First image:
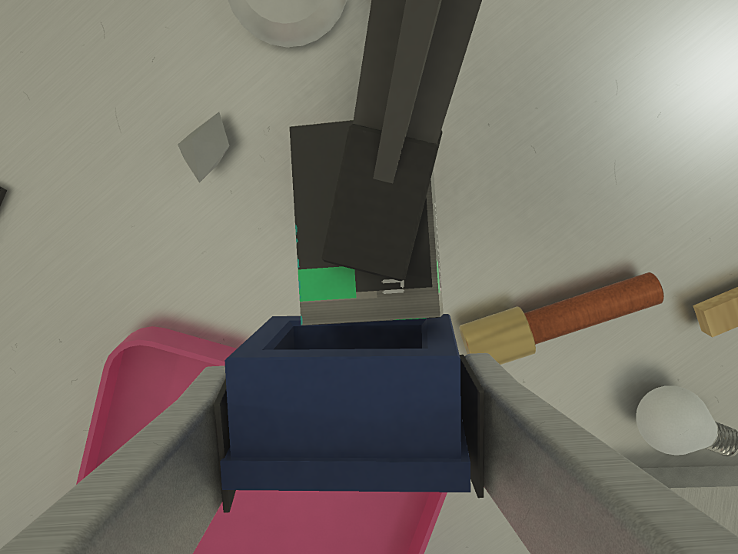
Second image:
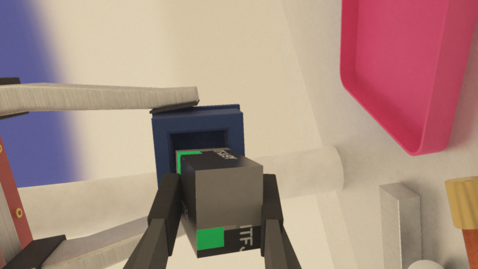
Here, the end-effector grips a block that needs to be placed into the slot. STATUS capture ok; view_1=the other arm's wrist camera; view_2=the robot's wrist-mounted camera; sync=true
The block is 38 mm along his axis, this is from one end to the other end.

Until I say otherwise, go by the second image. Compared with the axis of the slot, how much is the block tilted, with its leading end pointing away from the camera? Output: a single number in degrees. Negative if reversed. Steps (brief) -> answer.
Leading end at (202, 181)
30 mm back along its center line: (223, 203)
If it were straight, that would be at (206, 210)
The difference has a component of 3.2 px towards the camera
At about 3.01 px/mm, that's 3.2 / 3.01 = 1.1 mm
Its rear end leans asin(1.1 / 30) = 2° that way, so its leading end points away from the camera
So: 2

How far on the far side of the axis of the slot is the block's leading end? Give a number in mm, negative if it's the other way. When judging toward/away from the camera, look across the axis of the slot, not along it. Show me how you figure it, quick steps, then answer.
The second image: leading end at (202, 181), slot at (201, 166)
The first image: leading end at (376, 319), slot at (351, 333)
Let g be the gap along the axis, d the offset away from the second image's camera, and s the offset to the right in the second image
s ≈ -0.4 mm
In the second image it looks 5.7 mm out along the axis: 0.27 g + 0.96 d + 0.01 s = 5.7
In the first image it looks 2.5 mm out along the axis: 0.97 g - 0.01 d + 0.23 s = 2.5
Solving: g = 2.7 mm, d = 5.2 mm
So: 5.2

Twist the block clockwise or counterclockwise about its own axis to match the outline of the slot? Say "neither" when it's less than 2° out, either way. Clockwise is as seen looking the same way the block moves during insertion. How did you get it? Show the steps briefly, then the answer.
Across its leading end, its midline runs from (176, 183) to (227, 179)
Matched to the slot, that would run from (176, 184) to (227, 177)
So it's rolled about 3° clockwise
So: Counterclockwise
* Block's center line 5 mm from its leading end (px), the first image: (375, 294)
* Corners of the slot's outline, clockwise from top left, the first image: (293, 321), (421, 320), (422, 347), (269, 348)
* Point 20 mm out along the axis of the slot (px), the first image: (348, 233)
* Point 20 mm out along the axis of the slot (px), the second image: (203, 181)
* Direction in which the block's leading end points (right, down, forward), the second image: [-0.32, -0.12, 0.94]
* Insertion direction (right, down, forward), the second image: [-0.15, -0.18, 0.97]
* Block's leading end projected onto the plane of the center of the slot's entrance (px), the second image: (202, 179)
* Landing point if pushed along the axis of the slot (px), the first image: (377, 332)
